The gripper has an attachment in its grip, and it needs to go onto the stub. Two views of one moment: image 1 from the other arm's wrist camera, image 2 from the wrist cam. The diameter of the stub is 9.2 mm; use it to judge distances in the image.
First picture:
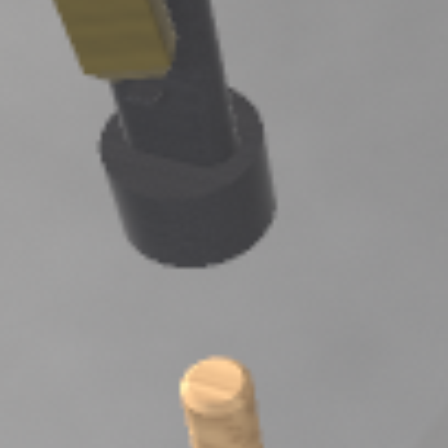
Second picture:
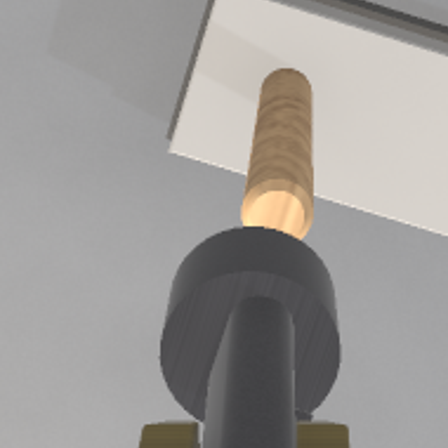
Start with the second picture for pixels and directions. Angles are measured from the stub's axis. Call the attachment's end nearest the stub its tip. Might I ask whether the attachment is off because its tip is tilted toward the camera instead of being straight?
Yes

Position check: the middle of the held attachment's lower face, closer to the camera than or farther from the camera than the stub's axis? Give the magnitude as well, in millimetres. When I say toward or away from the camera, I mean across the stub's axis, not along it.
Closer, 1.0 mm

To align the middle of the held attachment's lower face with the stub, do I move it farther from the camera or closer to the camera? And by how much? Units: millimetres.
Farther, 1.0 mm

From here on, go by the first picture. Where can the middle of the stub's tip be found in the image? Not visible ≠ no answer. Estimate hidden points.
(215, 380)

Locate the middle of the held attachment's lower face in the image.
(199, 210)

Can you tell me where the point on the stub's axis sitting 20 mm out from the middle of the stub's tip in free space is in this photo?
(195, 271)

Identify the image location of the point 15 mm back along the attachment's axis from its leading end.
(173, 105)

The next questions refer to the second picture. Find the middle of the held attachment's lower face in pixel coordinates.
(252, 301)

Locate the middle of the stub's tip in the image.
(277, 216)

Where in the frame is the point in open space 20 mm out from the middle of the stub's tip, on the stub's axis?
(272, 281)

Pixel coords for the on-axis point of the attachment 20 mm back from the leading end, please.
(247, 410)

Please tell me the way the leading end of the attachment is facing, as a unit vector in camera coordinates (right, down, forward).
[-0.02, -0.24, 0.97]

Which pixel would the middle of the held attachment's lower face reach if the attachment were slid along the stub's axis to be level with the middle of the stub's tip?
(262, 207)

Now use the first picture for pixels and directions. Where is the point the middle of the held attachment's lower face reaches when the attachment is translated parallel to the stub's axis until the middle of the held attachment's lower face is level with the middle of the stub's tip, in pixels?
(226, 369)

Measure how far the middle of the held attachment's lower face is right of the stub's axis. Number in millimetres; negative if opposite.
1.5

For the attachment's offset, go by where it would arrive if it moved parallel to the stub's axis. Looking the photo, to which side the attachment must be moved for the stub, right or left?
Left
